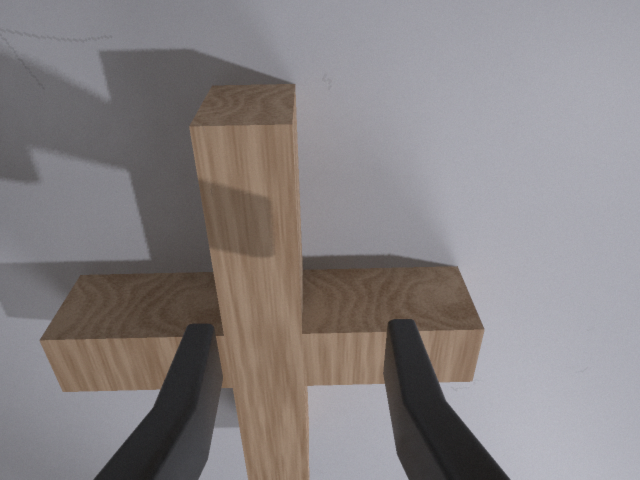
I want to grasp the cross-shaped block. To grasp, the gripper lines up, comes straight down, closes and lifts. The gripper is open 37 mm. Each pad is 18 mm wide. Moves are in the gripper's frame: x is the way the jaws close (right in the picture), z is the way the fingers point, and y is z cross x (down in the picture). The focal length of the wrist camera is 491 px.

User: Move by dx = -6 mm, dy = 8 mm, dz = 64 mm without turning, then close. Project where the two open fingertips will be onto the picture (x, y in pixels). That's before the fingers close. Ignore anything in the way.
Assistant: (232, 231) and (341, 229)

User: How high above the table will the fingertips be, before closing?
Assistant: 7 mm

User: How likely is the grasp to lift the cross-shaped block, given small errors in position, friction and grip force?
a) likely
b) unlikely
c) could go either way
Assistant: c

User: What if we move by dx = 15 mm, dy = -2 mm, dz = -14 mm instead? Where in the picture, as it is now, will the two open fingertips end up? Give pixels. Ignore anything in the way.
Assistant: (283, 399) and (471, 395)

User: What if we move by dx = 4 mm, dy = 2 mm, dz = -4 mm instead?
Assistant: (235, 376) and (404, 372)

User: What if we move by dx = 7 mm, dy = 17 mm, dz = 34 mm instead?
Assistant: (267, 309) and (391, 307)

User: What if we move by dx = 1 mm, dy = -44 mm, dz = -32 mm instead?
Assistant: (138, 291) and (447, 284)
